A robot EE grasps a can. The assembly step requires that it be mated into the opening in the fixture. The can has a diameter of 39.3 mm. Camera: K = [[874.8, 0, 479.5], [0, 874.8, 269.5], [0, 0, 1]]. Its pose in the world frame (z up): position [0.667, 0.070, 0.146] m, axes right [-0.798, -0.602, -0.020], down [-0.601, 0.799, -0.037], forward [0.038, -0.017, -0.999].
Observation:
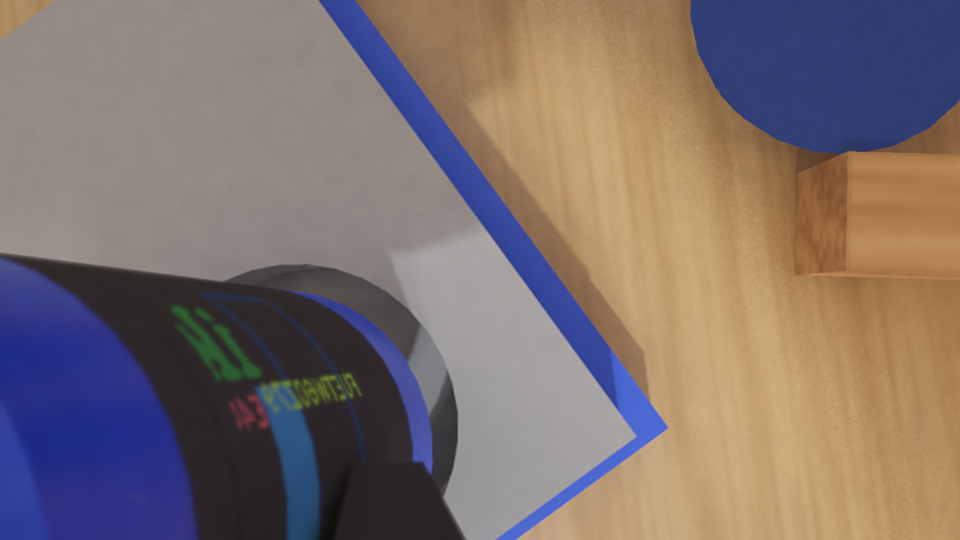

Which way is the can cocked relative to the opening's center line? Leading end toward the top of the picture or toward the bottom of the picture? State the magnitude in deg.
down, 2°
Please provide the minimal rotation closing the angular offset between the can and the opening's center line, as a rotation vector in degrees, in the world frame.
[4, -9, 0]
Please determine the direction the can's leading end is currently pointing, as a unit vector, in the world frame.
[-0.16, -0.07, -0.98]
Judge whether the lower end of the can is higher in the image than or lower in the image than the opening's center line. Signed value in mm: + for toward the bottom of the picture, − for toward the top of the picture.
1.8
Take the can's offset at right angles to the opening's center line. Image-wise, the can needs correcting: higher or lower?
Higher
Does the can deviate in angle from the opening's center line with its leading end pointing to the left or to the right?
right
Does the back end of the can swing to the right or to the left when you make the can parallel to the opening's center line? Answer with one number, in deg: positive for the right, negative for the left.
10
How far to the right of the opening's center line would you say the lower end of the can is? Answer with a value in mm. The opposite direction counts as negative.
-0.1
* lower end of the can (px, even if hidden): [285, 446]
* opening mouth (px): [294, 427]
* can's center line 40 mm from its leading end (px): [85, 506]
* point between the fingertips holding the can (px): [126, 489]
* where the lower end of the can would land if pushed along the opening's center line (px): [294, 441]
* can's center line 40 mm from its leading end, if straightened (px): [166, 528]
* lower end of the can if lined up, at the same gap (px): [286, 432]
